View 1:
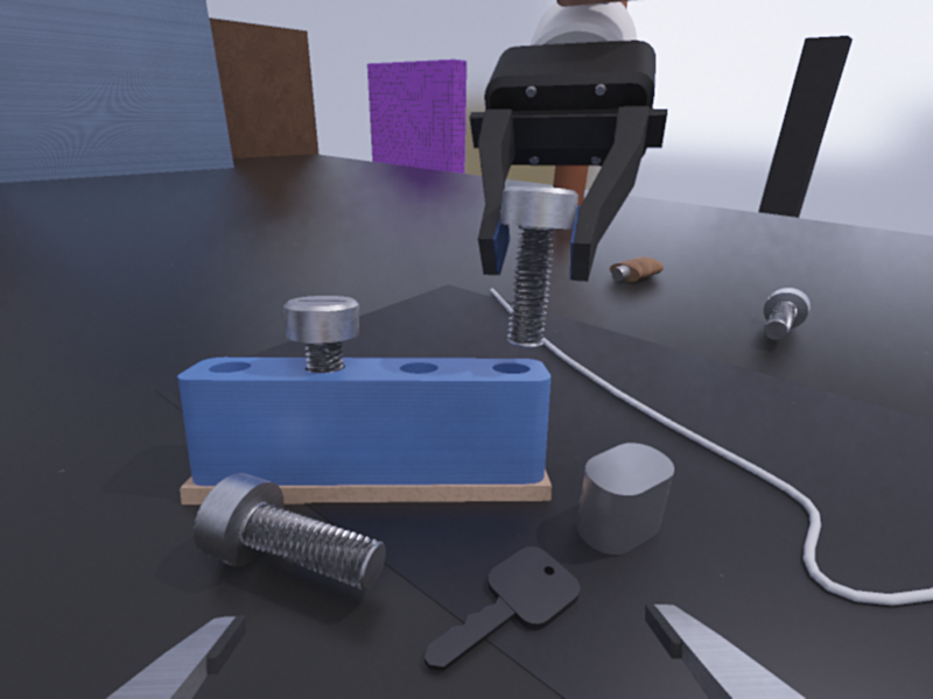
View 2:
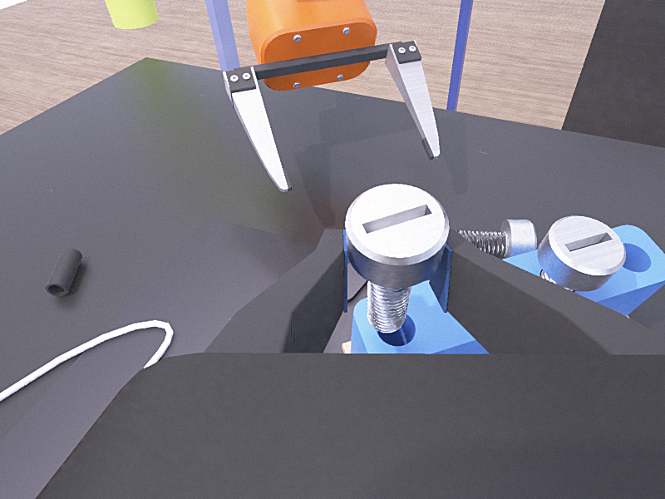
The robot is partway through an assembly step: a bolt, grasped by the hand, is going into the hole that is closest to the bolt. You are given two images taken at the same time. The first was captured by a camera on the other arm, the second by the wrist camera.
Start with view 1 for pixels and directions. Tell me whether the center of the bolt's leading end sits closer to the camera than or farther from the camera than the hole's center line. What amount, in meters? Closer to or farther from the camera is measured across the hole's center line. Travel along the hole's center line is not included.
Closer, 0.0005 m
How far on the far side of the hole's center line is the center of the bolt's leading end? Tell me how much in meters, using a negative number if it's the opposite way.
-0.0005
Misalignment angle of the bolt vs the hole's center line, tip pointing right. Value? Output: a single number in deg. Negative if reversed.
-3
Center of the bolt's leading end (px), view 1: [524, 342]
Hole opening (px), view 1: [511, 368]
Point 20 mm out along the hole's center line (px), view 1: [513, 324]
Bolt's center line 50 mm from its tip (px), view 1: [537, 225]
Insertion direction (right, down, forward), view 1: [-0.02, 0.97, 0.26]
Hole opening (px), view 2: [395, 327]
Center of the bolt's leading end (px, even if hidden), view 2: [386, 315]
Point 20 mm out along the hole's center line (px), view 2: [401, 306]
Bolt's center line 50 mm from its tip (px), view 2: [394, 246]
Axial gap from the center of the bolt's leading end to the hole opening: 0.0120 m
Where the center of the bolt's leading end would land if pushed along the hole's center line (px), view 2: [383, 328]
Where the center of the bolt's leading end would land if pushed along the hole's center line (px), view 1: [523, 369]
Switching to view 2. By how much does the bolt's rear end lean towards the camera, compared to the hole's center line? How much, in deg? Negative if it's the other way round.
1
